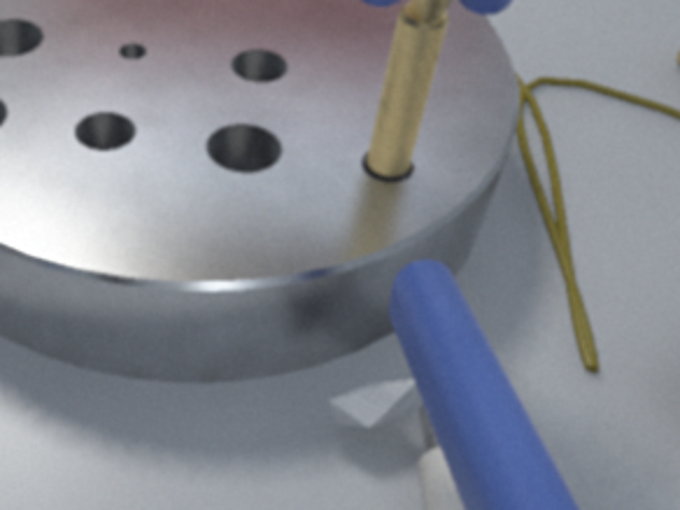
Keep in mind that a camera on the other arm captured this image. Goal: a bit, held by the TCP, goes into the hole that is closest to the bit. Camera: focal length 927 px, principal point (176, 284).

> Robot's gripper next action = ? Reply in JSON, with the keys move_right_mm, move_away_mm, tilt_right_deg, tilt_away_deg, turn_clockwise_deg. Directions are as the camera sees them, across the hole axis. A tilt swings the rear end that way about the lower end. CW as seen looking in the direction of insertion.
{"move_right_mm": 0.0, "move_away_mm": 0.0, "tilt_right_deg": 0, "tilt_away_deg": 0, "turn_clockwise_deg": 0}

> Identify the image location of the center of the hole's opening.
(387, 165)

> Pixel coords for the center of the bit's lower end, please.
(387, 164)

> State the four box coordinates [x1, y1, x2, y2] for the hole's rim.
[364, 150, 410, 180]

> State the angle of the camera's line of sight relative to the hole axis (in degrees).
51

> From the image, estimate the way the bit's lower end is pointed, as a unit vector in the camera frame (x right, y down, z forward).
[-0.02, 0.67, 0.75]

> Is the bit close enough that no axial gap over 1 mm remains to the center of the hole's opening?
yes

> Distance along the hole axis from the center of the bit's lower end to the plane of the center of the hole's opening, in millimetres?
0.2 mm

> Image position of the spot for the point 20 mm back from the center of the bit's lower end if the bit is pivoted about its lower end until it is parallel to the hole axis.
(403, 97)

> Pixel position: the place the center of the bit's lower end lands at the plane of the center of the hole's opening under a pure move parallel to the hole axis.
(387, 165)
